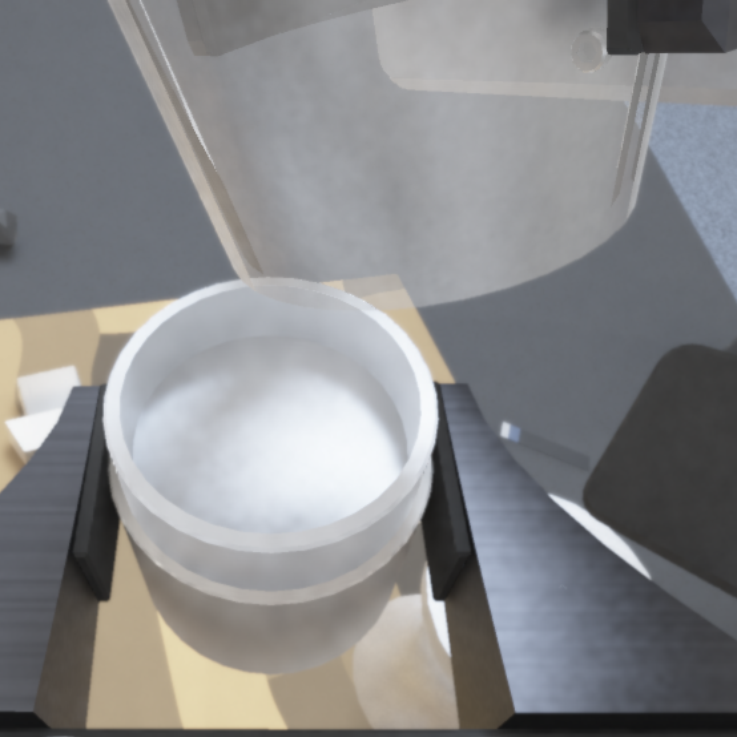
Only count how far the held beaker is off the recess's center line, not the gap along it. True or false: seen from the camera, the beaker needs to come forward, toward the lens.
False
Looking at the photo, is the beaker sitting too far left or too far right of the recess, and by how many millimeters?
Too far right, 13 mm
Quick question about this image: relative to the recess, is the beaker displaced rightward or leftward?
It's displaced rightward.
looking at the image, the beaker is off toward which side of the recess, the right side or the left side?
the right side
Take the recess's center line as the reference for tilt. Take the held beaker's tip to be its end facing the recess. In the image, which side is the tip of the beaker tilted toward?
Right
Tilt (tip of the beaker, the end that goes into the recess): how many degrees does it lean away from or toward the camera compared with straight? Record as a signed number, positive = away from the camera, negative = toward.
-19°
